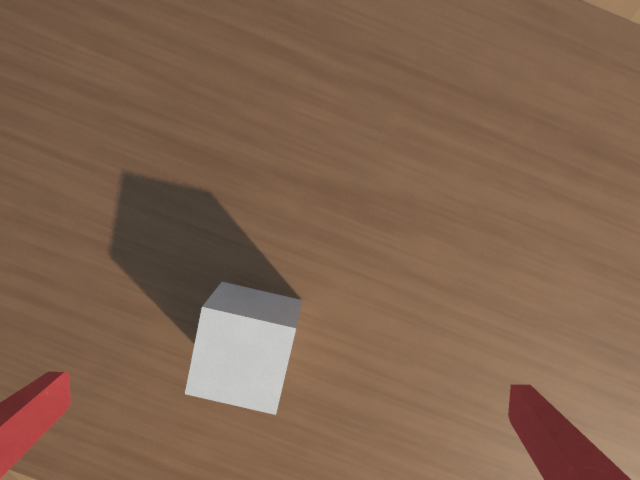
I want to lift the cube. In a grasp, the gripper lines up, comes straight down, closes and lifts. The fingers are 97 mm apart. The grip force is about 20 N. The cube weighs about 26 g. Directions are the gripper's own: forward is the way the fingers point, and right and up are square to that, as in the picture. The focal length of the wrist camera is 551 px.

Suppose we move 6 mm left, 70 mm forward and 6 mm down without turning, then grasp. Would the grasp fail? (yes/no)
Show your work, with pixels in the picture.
Open fingertips: [149, 311] and [427, 318]
Their height above the table: 14 mm
Way in: clear.
The fingers overlap it by 17 mm from their tips.
Width at the pads: 32 mm
Once gripped, the pads press on it about 10° from head-on.
Weight: about 26 g
Center of mass: [247, 344], 12 mm horizontally from the middle of where it's gripped
The pads can hold that.
Answer: no
